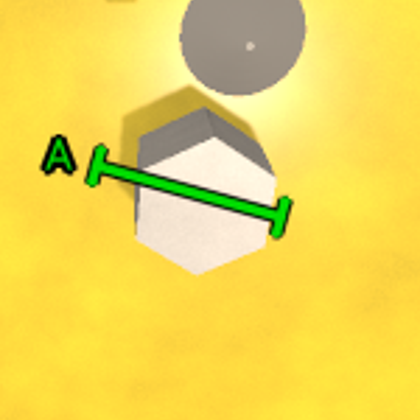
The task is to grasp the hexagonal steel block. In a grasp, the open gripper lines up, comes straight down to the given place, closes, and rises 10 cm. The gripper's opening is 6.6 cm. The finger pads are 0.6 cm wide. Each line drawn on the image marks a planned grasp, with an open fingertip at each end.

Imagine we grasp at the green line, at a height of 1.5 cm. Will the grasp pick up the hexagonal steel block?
Yes.
